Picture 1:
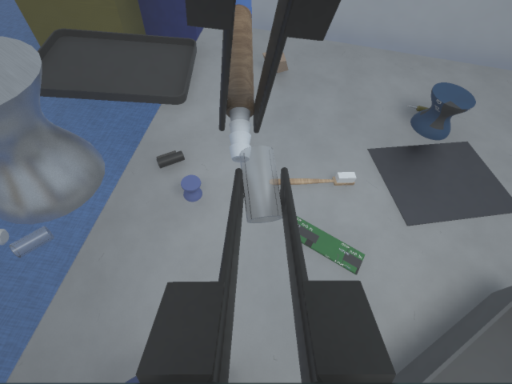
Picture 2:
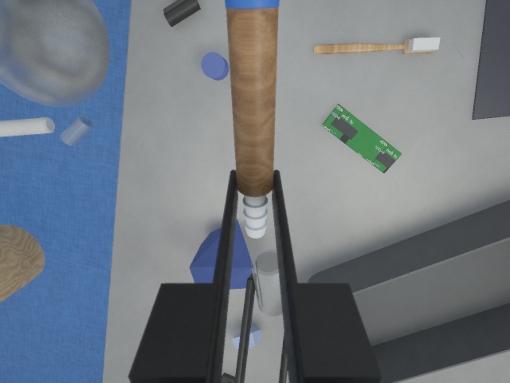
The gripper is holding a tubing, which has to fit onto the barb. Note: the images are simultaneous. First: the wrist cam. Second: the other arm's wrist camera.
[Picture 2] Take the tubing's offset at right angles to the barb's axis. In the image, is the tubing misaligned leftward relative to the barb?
No

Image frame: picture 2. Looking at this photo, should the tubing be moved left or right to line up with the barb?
It should be moved left.

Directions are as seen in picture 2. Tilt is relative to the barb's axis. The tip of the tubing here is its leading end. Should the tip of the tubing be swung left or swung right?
It should be swung right.

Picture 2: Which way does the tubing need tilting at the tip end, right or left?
Right

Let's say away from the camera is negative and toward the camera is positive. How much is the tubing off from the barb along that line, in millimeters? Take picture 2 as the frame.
+15.1 mm

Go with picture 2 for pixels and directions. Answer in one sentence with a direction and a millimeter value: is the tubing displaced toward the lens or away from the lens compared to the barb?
It is displaced 15.1 mm toward the lens.

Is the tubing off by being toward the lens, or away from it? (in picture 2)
Toward the lens, 15.1 mm.
